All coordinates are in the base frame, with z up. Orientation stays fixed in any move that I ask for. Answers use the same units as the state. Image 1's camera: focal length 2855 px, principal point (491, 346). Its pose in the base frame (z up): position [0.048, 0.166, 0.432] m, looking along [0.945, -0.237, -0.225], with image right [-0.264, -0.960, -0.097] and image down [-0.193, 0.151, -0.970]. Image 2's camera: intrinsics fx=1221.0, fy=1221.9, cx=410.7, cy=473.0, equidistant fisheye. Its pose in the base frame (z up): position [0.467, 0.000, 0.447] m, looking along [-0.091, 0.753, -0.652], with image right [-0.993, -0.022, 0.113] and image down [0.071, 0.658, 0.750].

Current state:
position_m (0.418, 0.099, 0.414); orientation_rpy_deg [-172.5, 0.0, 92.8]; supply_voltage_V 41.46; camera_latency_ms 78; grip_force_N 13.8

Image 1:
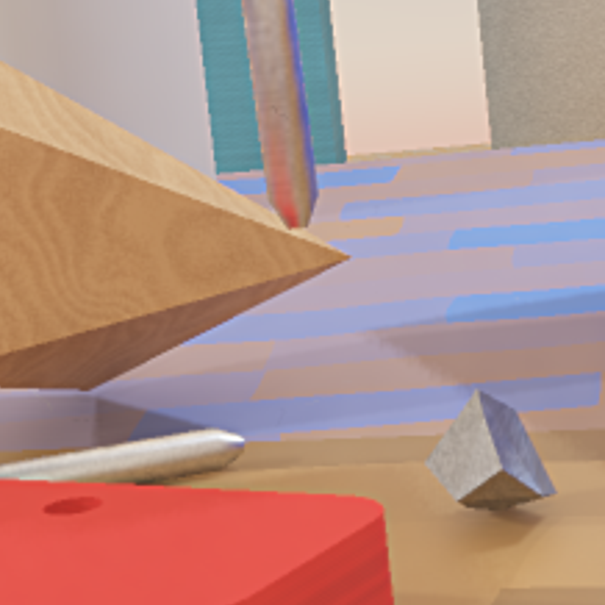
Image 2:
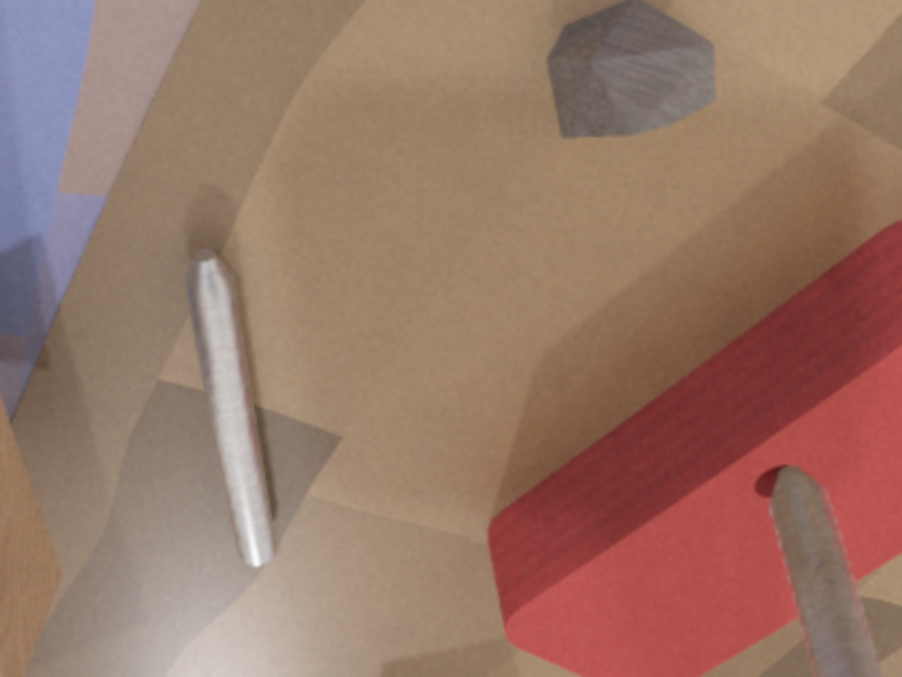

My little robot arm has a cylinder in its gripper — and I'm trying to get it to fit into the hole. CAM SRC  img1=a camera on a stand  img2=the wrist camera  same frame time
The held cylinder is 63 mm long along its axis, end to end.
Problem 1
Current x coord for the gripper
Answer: 0.418 m
